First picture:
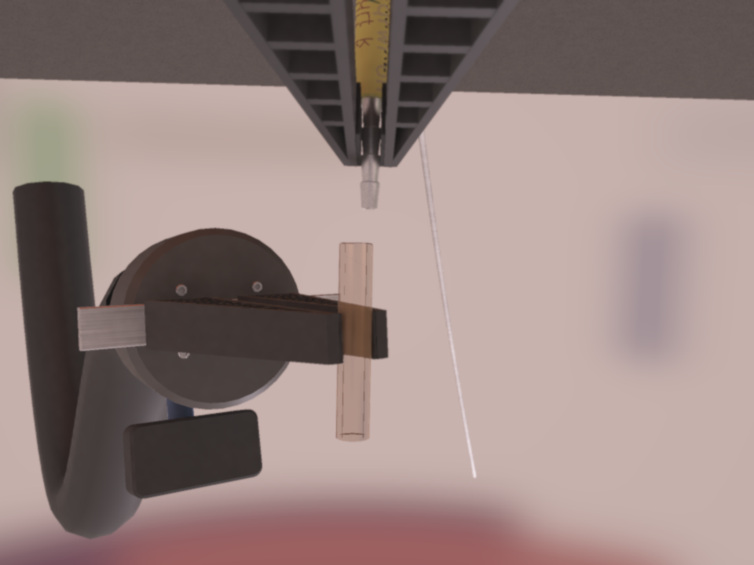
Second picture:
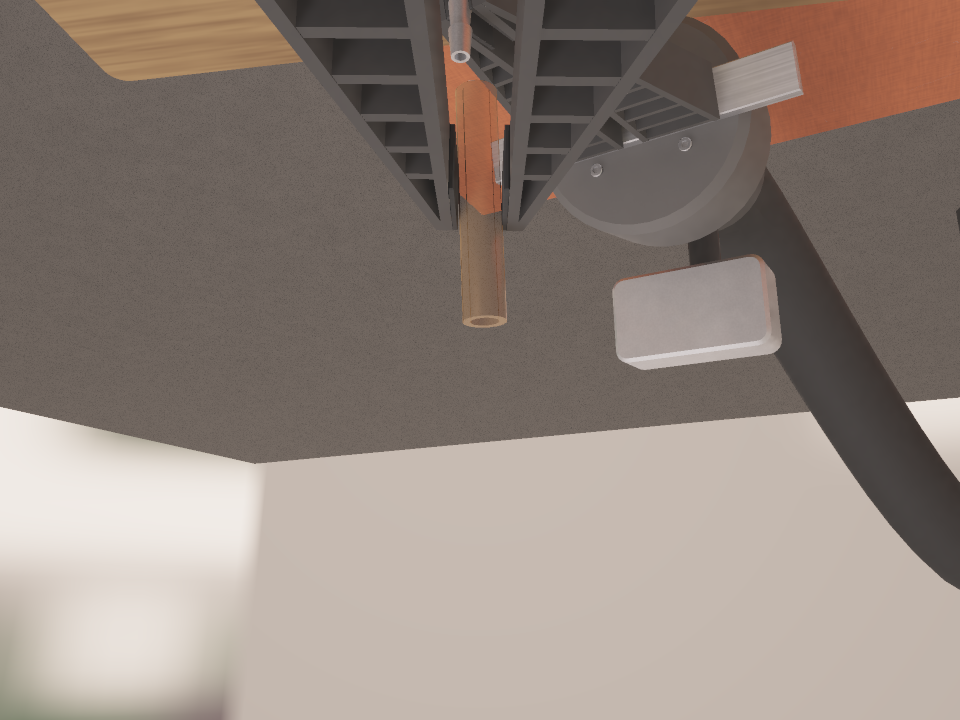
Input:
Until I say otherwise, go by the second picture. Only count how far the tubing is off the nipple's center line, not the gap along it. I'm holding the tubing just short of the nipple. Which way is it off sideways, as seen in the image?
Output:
Right.

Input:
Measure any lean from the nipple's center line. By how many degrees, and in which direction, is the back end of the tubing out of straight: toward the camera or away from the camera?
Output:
2.7°, away from the camera

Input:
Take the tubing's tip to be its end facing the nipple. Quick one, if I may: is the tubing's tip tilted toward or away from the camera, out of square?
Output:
Toward

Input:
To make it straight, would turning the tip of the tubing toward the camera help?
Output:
No

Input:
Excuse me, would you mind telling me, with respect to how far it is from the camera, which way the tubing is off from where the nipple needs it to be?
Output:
Too near the camera
